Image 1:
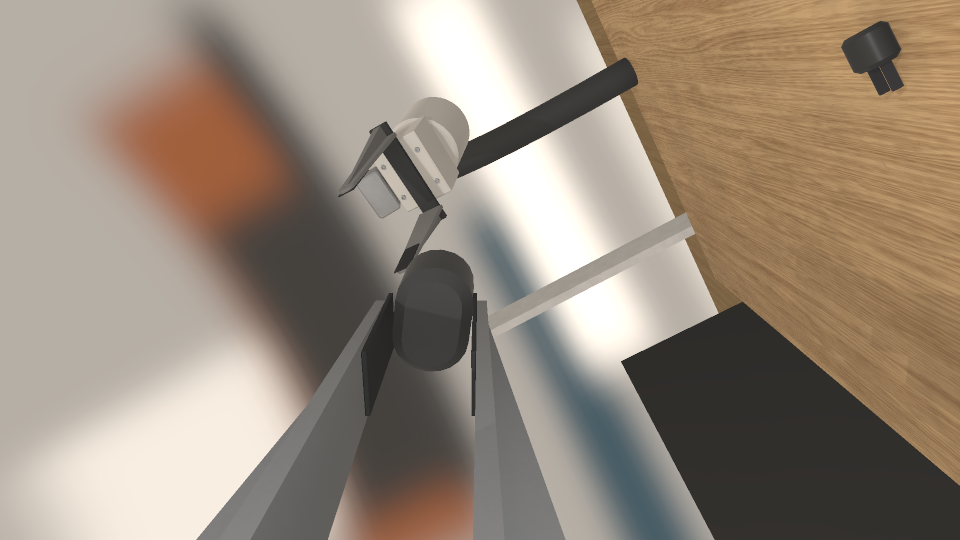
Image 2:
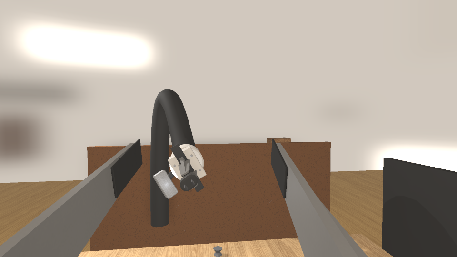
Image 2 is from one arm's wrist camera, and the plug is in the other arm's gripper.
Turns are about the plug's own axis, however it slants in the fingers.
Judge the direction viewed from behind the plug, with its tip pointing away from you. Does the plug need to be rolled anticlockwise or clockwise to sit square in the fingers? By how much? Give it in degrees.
7 degrees anticlockwise
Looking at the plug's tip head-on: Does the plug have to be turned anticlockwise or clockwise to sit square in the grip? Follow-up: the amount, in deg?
7 degrees clockwise
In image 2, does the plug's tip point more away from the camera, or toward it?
Toward
